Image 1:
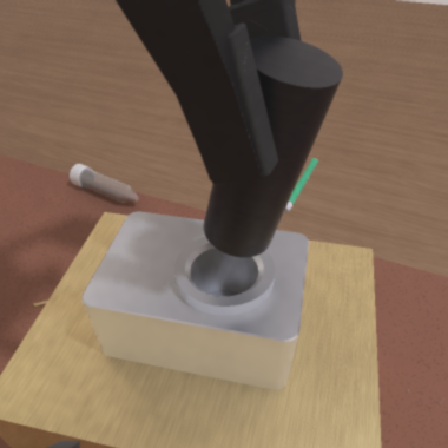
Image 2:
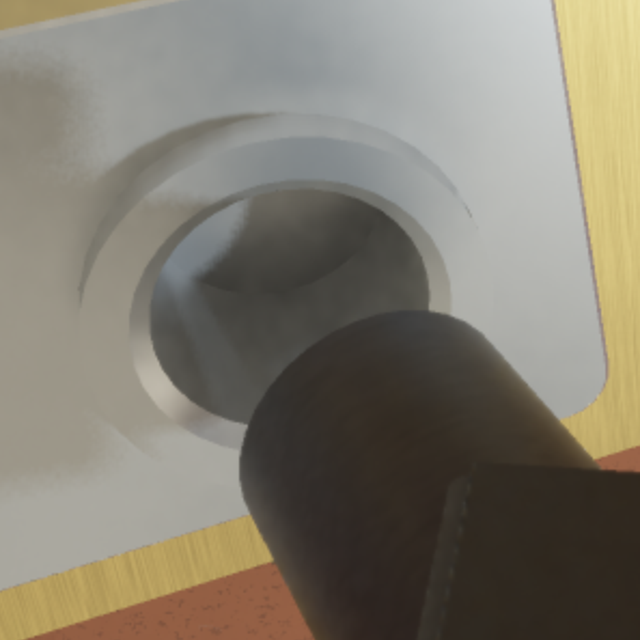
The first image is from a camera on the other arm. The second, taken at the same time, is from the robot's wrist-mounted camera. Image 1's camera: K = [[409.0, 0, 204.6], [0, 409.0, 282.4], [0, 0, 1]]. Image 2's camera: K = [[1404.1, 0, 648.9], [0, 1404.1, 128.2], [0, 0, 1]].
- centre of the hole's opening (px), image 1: [224, 267]
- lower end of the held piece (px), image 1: [237, 230]
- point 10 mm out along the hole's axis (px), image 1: [224, 249]
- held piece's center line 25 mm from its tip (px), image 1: [254, 178]
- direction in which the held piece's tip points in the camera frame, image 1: [-0.16, 0.59, 0.79]
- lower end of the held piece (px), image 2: [381, 436]
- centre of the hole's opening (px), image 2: [296, 321]
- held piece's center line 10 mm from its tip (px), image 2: [423, 498]
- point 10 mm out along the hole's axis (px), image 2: [307, 373]
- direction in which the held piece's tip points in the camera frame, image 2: [-0.52, -0.37, 0.77]
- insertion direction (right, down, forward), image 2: [-0.33, -0.40, 0.86]
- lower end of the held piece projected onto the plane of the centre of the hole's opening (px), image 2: [346, 316]
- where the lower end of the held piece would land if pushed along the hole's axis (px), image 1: [236, 270]
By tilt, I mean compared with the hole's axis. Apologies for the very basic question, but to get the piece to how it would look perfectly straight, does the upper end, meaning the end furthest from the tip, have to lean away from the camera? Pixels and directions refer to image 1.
Yes
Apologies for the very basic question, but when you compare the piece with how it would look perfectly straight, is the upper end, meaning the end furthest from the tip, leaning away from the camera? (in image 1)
No
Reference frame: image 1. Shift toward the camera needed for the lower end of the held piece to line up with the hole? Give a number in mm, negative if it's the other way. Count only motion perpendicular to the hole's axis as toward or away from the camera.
-1.9
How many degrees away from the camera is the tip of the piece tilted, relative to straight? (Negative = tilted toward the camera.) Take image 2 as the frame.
-2°
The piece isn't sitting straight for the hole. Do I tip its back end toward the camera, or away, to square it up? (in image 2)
Toward
